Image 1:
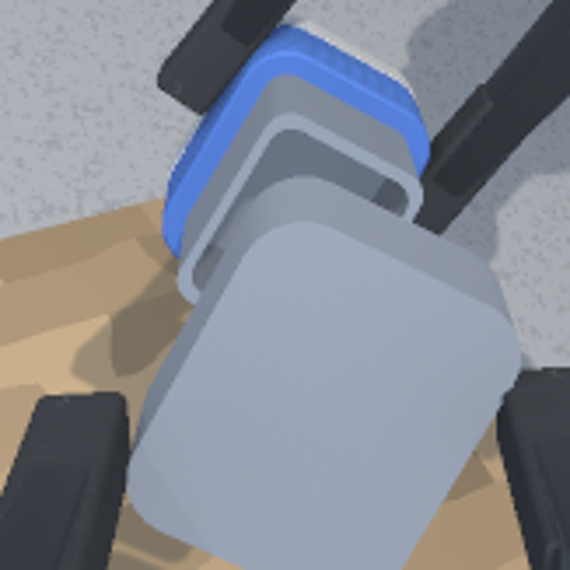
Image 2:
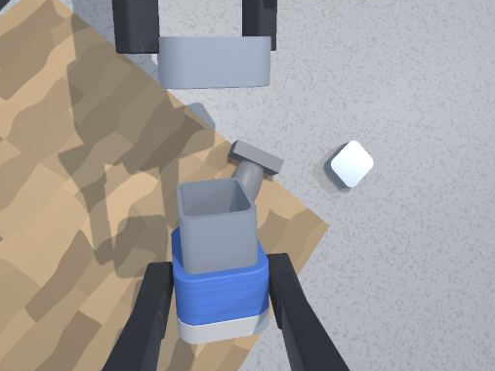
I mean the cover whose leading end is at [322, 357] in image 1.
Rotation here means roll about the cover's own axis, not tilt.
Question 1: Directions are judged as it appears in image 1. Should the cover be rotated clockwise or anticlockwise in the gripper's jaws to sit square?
anticlockwise
